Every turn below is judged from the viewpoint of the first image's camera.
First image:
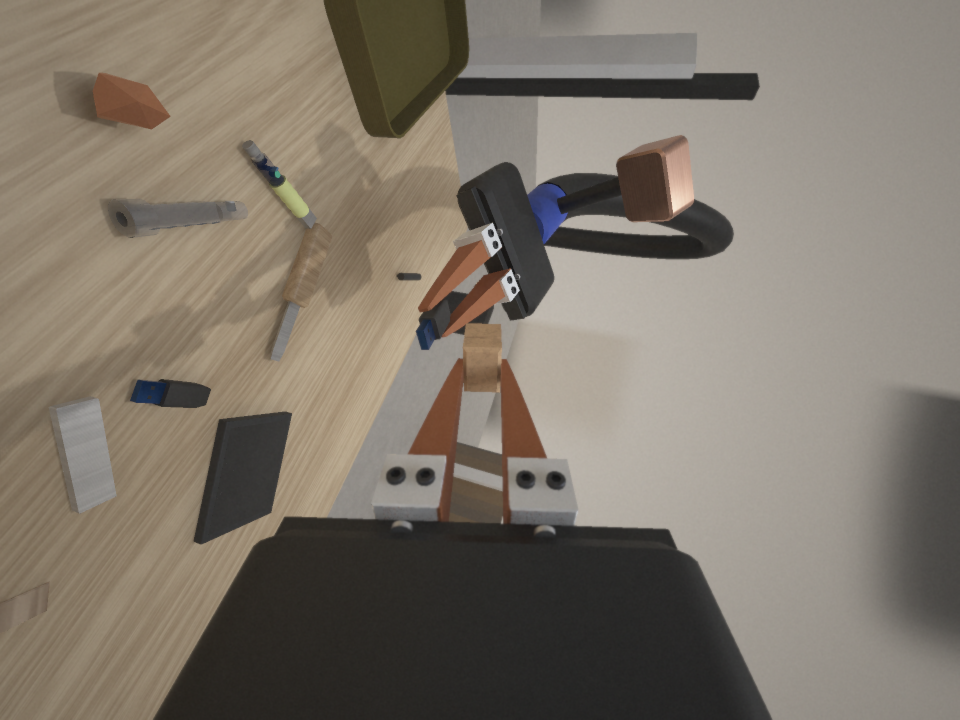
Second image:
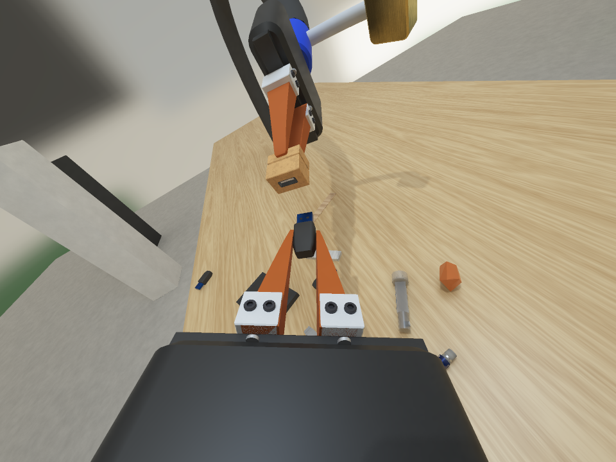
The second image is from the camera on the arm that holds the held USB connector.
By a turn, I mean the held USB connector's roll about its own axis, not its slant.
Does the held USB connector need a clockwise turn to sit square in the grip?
No
